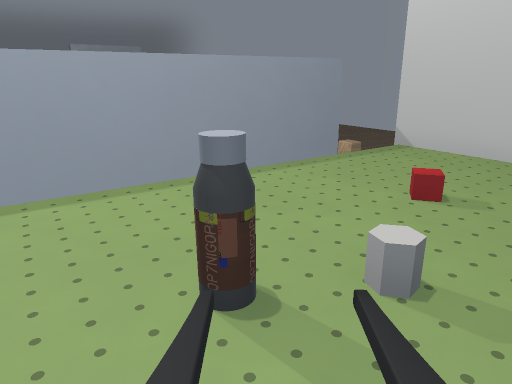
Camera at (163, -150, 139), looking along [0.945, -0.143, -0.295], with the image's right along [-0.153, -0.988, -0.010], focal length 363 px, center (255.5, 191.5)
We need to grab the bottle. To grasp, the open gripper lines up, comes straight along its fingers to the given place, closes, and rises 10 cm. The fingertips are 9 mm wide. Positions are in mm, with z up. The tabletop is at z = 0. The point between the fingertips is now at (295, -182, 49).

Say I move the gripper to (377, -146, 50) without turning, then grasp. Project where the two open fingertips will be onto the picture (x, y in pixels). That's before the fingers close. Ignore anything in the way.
(150, 228) and (245, 228)

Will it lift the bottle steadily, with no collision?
No.
